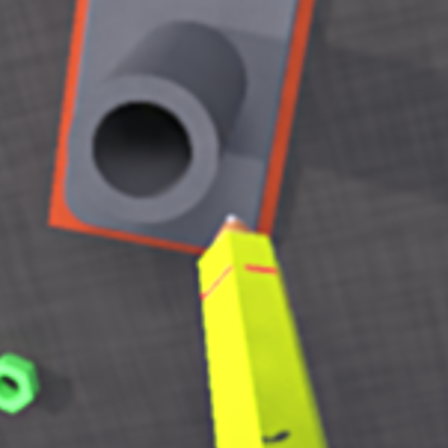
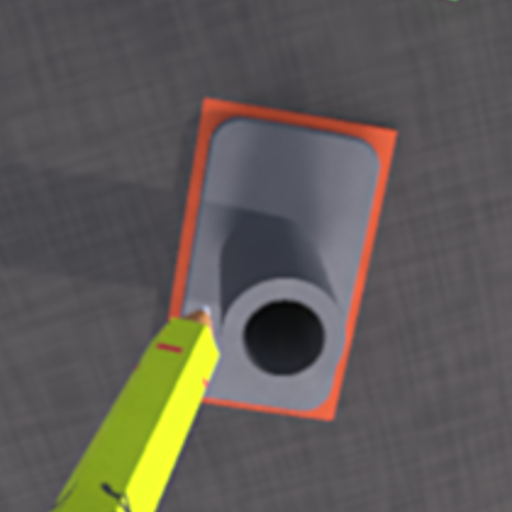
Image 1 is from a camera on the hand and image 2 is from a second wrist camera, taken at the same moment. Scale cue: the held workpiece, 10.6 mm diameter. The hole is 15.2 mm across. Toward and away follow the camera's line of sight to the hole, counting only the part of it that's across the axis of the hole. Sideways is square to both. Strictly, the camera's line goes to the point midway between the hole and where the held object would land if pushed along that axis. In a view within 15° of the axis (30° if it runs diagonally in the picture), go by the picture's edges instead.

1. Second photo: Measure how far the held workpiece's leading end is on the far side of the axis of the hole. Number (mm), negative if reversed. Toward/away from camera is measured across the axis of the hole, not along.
-9

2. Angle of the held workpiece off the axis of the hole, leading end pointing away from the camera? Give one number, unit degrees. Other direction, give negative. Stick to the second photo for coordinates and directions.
+1

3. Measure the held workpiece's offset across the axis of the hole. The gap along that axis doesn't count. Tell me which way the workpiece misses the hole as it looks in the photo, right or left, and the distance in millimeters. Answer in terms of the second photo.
Left, 13 millimeters

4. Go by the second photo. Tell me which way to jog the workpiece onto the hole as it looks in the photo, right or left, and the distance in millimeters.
Right, 13 millimeters

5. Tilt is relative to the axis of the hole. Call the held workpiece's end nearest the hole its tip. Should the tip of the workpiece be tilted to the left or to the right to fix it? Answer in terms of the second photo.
The tip should be tilted to the left.

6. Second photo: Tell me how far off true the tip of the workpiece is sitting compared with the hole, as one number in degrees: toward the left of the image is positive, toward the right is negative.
-9°
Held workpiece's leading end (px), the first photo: (232, 219)
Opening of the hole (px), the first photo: (141, 150)
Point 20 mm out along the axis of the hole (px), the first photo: (115, 191)
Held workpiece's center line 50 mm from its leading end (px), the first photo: (260, 378)
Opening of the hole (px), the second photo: (283, 338)
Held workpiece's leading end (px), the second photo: (205, 309)
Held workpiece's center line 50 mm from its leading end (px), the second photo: (139, 438)
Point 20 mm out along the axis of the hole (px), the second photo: (292, 383)
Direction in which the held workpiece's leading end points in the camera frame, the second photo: [0.16, -0.36, 0.92]
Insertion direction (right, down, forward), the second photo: [-0.01, -0.36, 0.93]
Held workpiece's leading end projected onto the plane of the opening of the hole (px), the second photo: (205, 296)
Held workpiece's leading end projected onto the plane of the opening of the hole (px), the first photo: (237, 205)

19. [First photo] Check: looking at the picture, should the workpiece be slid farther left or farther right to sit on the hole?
Farther left

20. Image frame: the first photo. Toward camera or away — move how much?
1 mm toward the camera.
